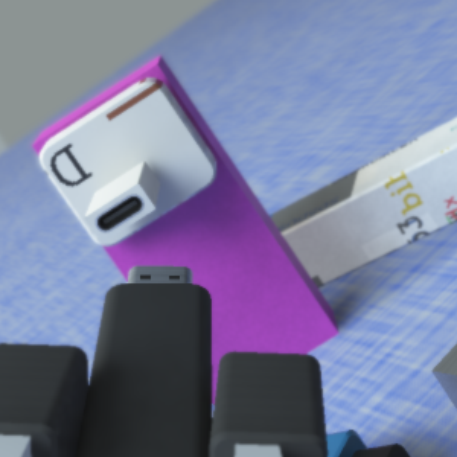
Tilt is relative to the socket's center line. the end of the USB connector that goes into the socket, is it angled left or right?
left
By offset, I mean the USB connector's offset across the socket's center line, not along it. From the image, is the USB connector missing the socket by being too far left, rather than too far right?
No
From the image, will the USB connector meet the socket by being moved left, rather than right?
Yes
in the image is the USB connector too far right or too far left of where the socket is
too far right
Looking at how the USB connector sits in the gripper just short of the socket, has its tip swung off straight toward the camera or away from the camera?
Its tip has swung 6.7° toward the camera.
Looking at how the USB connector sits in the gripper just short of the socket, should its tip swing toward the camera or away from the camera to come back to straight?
Its tip should swing 6.7° away from the camera.
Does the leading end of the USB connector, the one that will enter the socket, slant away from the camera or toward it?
toward
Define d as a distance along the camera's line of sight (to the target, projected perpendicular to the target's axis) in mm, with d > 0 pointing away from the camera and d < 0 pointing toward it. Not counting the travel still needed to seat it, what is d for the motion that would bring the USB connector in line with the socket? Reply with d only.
7.5
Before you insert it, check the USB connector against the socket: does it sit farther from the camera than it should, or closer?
Closer
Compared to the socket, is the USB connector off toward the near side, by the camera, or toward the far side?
Toward the near side, 7.5 mm.
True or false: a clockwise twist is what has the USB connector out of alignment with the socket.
True
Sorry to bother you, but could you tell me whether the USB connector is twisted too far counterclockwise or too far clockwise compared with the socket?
Clockwise
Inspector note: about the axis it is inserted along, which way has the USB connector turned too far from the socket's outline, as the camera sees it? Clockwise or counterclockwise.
clockwise
